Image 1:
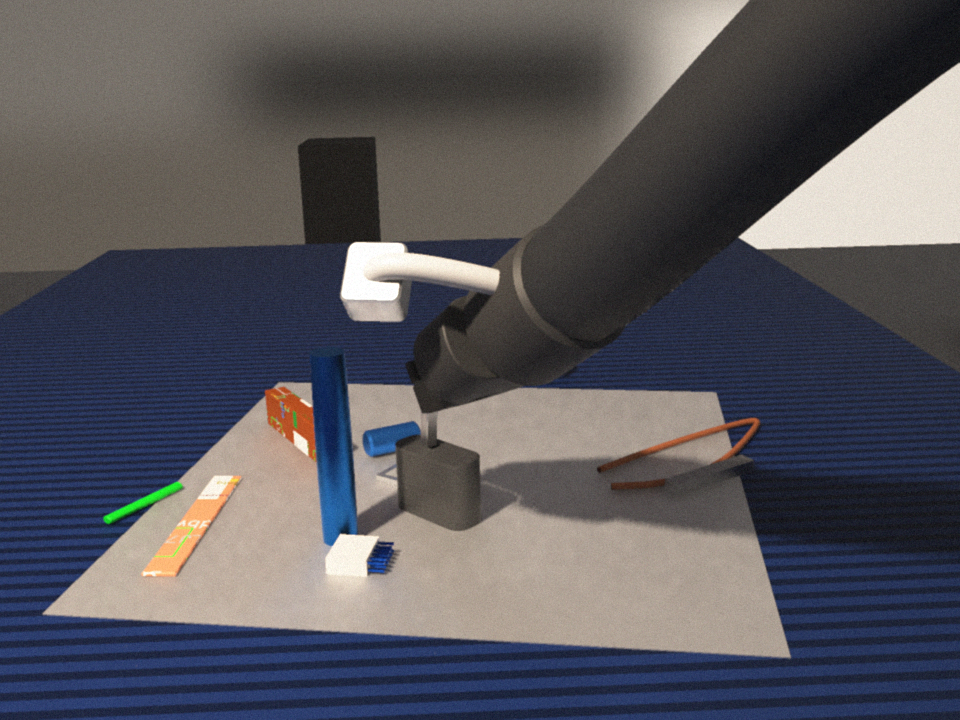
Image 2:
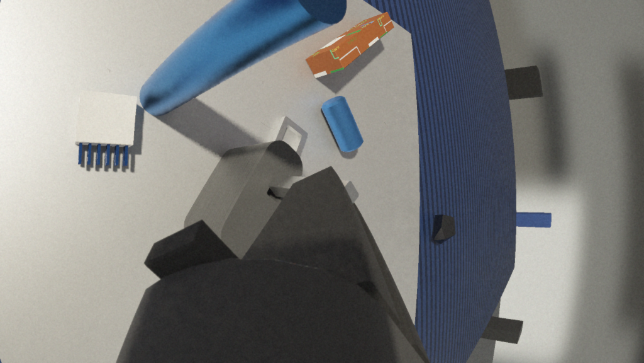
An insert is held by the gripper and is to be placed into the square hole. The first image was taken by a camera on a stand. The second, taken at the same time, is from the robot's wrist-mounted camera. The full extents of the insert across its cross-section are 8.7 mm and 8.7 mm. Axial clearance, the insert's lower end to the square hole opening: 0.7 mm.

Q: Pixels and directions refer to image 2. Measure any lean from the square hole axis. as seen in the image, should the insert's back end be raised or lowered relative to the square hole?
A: it should be raised.
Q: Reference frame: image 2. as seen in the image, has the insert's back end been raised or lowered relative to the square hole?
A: it's been lowered.
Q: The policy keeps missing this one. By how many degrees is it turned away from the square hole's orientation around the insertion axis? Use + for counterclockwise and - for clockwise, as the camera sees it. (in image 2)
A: -13°
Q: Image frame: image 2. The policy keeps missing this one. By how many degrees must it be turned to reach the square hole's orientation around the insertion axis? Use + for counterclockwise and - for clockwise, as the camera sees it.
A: 13°
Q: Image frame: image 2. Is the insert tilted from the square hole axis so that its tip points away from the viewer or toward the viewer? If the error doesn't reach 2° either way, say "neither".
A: away
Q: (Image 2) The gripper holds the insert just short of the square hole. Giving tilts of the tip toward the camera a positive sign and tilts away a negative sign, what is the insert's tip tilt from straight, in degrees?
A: -5°
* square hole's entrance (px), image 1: x=432, y=445
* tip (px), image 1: x=428, y=444
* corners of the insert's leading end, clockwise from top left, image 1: x=420, y=443, x=430, y=440, x=437, y=445, x=426, y=448
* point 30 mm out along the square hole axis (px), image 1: x=431, y=404
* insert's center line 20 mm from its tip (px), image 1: x=429, y=418
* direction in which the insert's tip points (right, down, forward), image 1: [-0.04, 0.92, 0.40]
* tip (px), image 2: x=277, y=185
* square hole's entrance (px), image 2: x=276, y=191
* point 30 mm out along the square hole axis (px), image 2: x=316, y=191
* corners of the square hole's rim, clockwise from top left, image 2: x=274, y=178, x=285, y=188, x=277, y=203, x=266, y=193
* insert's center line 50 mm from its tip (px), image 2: x=344, y=194
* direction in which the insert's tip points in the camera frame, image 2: [-0.65, -0.06, 0.75]
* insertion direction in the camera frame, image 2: [-0.72, 0.01, 0.69]
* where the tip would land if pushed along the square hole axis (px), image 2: x=276, y=185
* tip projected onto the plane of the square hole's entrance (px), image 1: x=428, y=445
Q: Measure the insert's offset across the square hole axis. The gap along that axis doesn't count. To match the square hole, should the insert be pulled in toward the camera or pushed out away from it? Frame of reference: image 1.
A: Pulled in
